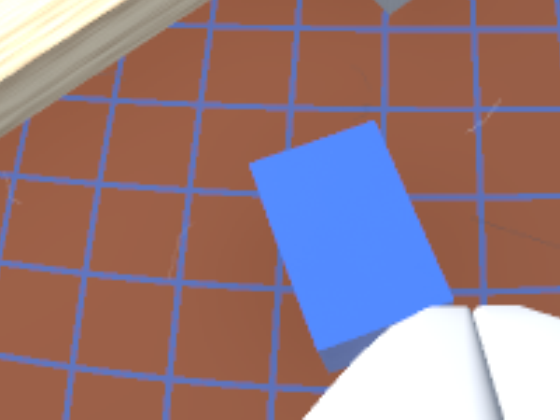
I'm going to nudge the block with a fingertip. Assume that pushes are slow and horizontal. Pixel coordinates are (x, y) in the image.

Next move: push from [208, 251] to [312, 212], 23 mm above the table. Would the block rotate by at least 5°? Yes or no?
Yes
